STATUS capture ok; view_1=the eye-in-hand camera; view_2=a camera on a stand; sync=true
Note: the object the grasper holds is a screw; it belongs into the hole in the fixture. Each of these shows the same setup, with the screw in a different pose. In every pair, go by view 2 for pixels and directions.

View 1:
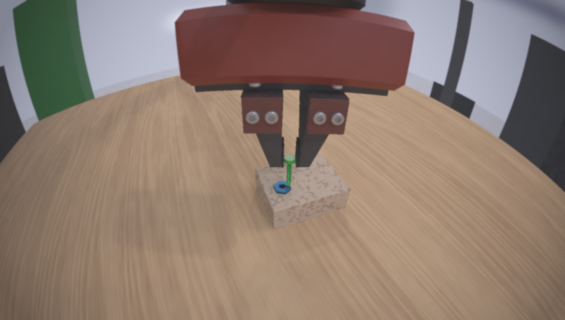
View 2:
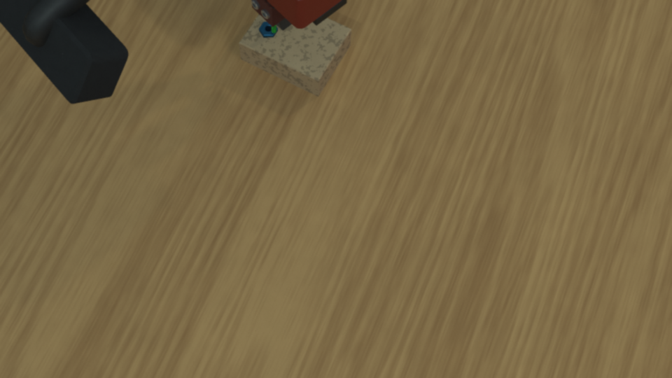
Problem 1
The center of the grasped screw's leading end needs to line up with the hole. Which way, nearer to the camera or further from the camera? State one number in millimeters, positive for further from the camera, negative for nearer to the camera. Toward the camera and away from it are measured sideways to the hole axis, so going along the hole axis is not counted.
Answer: 2.5

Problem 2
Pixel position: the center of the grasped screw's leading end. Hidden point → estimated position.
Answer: (274, 31)

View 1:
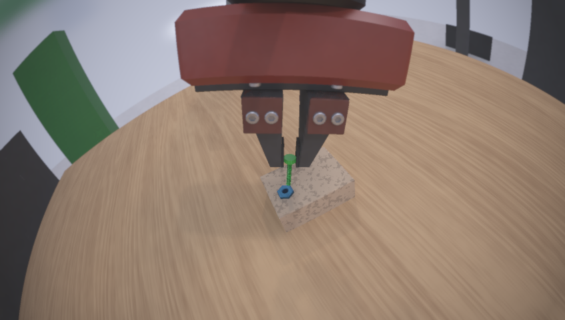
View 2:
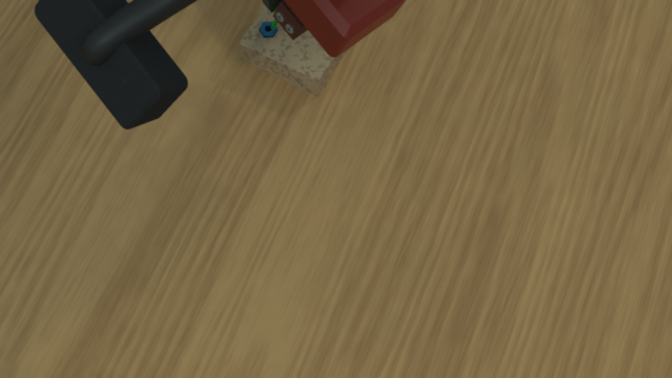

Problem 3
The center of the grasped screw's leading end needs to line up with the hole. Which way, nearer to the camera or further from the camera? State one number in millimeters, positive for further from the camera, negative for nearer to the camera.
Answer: 2.3

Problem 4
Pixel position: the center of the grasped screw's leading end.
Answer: (272, 27)

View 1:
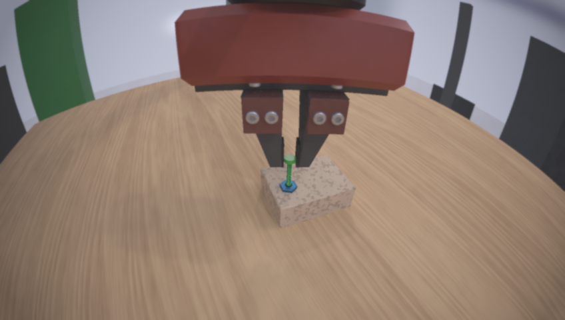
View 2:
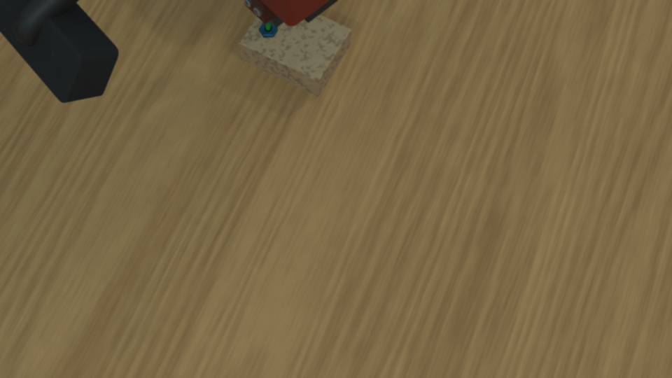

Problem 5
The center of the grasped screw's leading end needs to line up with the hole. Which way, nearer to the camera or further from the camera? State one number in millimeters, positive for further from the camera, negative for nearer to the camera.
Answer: 0.0

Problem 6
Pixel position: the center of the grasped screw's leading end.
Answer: (268, 28)

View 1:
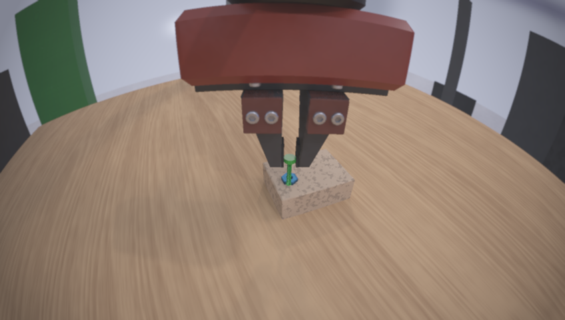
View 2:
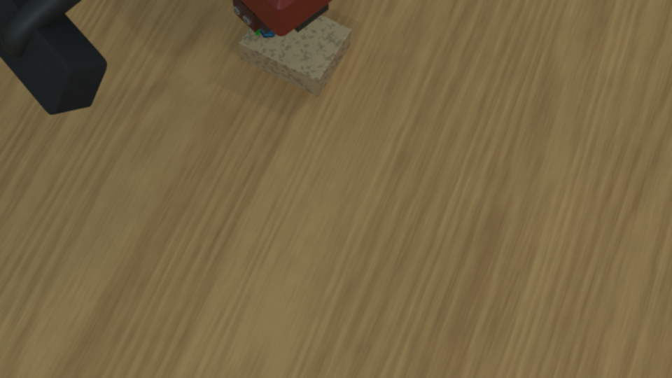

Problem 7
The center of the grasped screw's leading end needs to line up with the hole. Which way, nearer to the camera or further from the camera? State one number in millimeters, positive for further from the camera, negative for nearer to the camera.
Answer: 3.5

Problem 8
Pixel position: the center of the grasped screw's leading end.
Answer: (257, 33)

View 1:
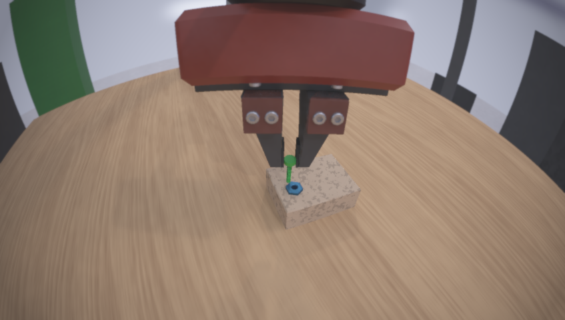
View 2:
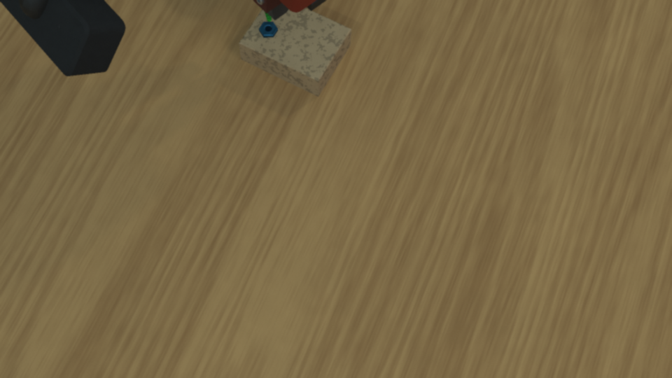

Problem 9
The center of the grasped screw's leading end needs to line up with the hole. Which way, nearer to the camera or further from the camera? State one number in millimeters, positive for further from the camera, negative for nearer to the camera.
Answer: -5.5

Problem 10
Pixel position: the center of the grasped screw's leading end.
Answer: (269, 19)

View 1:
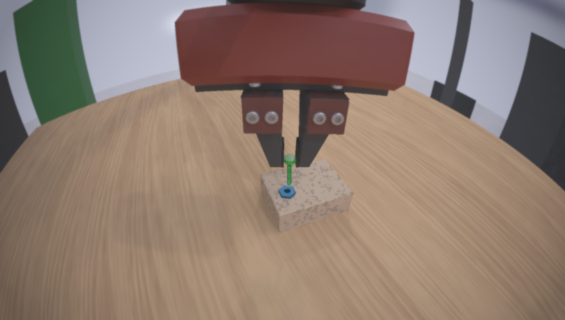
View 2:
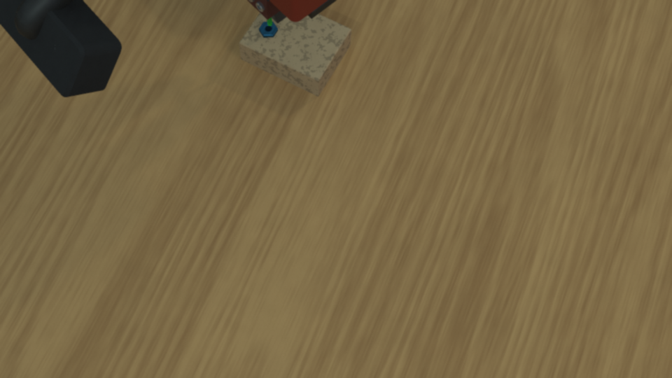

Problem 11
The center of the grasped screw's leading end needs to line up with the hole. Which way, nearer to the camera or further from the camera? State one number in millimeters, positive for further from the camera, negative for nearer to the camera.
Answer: 0.7

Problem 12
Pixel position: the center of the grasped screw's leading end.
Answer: (270, 24)
